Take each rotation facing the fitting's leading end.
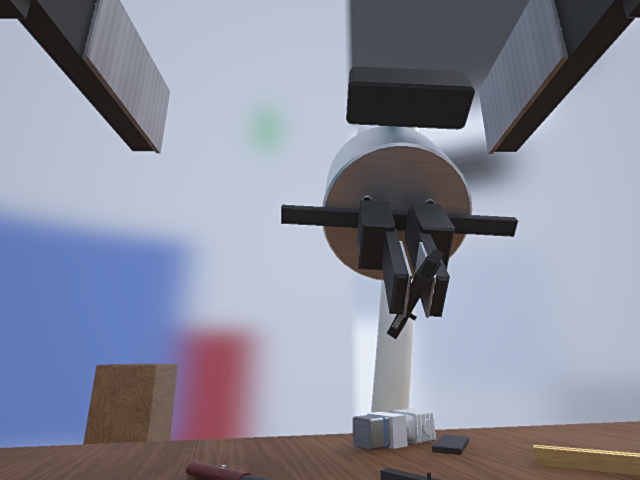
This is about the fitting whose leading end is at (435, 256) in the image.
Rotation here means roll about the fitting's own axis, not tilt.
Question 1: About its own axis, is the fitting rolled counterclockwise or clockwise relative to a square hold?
Clockwise
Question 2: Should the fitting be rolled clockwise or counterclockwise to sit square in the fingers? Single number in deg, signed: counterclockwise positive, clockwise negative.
31.5
